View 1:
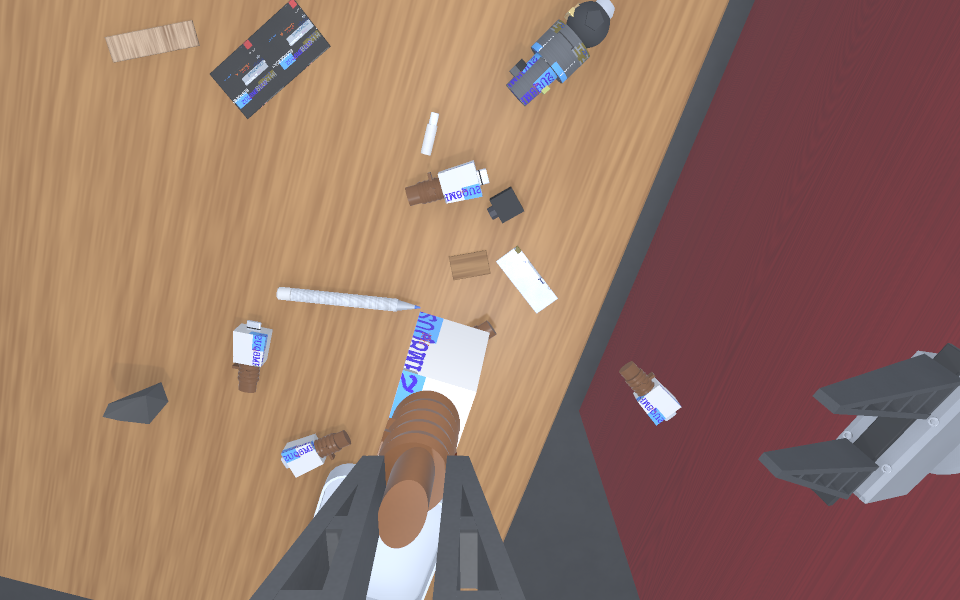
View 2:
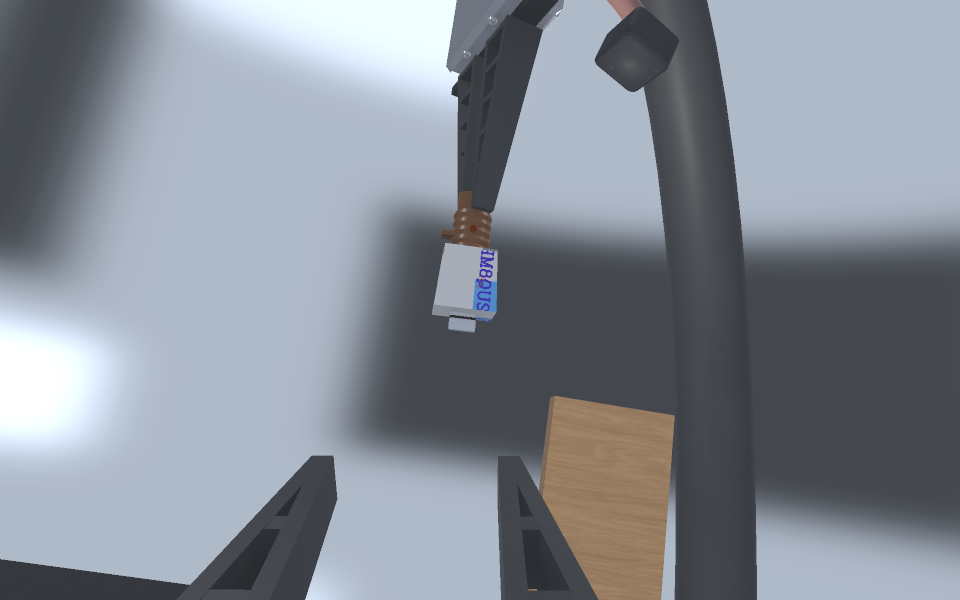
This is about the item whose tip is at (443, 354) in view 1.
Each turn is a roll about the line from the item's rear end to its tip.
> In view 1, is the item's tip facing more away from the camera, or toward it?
away
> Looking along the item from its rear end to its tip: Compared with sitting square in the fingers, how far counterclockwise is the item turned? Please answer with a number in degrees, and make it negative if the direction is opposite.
-17.1
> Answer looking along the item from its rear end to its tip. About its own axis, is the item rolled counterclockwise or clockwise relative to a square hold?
clockwise
